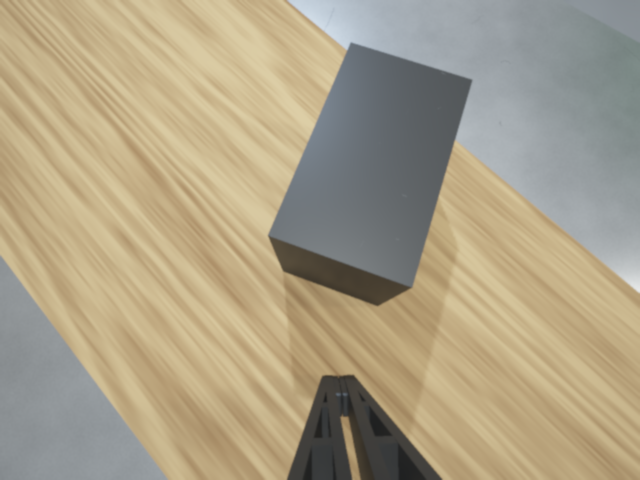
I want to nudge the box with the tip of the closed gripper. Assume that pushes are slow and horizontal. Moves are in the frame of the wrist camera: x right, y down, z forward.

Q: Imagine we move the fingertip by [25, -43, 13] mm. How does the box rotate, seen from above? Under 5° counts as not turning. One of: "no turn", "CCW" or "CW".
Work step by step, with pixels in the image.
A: The push goes from [338, 385] to [392, 274].
In the image, it goes mostly up.
The center of mass is at [365, 187]. Projected to the push's height, it's at [359, 204].
The push's line passes right of the center of mass.
Pushing up, right of the center of mass, turns it counterclockwise.
Answer: CCW

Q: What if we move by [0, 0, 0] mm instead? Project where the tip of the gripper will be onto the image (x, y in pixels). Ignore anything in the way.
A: [338, 384]
